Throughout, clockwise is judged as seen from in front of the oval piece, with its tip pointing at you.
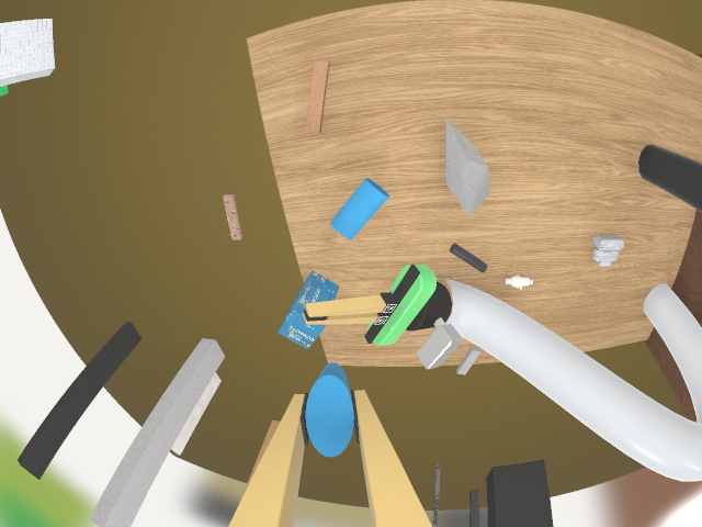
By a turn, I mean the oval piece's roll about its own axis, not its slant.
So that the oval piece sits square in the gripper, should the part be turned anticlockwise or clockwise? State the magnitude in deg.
clockwise, 4 deg
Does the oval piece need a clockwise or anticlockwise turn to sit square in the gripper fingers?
clockwise
